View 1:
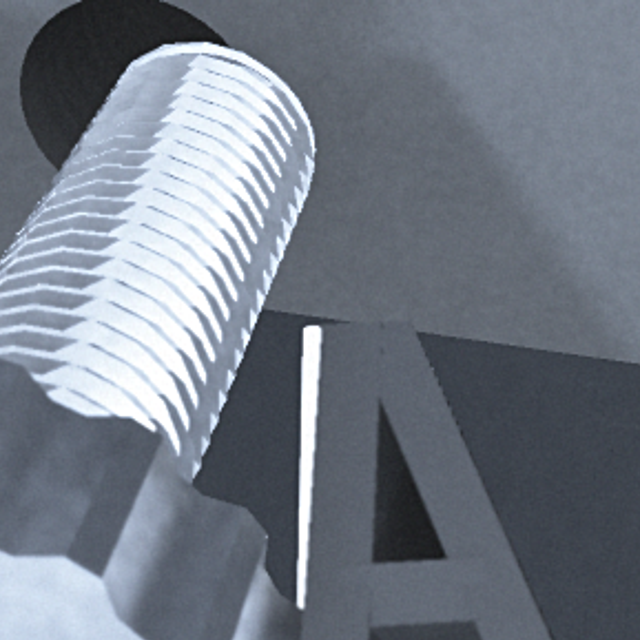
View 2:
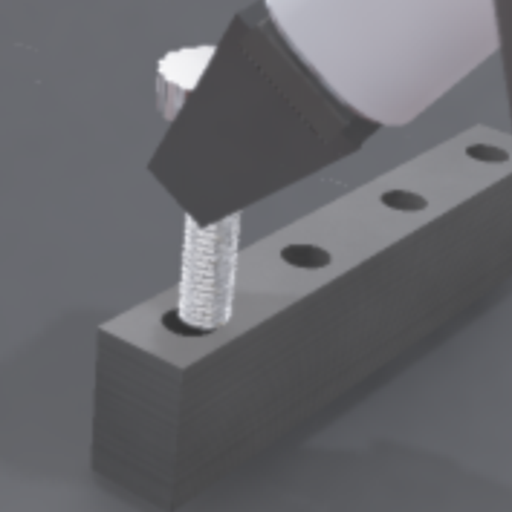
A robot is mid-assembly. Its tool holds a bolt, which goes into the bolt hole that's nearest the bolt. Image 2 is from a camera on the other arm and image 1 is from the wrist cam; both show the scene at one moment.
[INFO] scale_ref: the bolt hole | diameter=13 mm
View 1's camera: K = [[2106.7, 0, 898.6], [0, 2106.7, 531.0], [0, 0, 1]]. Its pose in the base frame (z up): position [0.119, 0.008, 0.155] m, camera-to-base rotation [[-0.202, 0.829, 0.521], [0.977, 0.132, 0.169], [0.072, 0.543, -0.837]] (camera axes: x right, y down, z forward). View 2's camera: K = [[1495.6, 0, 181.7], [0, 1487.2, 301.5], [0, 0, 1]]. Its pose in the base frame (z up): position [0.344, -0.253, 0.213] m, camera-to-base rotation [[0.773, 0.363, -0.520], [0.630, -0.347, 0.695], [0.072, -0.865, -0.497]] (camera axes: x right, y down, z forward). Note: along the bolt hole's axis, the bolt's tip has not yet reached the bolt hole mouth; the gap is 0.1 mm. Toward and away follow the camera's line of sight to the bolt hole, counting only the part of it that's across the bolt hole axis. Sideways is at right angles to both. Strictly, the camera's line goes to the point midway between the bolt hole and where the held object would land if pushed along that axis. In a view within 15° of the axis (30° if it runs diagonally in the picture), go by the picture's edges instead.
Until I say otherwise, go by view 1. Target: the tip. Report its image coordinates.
(213, 138)

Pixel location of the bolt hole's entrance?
(140, 107)

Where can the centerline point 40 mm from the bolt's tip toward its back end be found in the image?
(17, 515)

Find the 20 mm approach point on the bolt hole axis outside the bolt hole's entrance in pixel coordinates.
(45, 261)

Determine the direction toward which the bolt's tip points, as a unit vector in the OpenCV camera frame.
[-0.07, -0.54, 0.84]

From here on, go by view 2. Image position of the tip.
(204, 316)

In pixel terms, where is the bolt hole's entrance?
(189, 321)

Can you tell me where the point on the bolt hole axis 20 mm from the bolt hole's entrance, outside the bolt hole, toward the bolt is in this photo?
(196, 244)

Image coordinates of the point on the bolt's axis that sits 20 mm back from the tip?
(211, 240)

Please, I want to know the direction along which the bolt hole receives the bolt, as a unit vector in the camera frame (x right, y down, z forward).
[-0.07, 0.86, 0.50]

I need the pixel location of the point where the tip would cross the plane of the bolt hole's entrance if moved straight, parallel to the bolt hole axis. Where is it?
(204, 317)

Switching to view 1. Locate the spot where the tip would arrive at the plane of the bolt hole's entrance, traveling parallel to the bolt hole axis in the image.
(213, 137)

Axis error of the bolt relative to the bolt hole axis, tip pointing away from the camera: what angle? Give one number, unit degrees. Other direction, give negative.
0

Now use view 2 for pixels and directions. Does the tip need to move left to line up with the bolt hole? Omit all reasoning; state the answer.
Yes

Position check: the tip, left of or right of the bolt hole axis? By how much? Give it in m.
Right, 0.0033 m
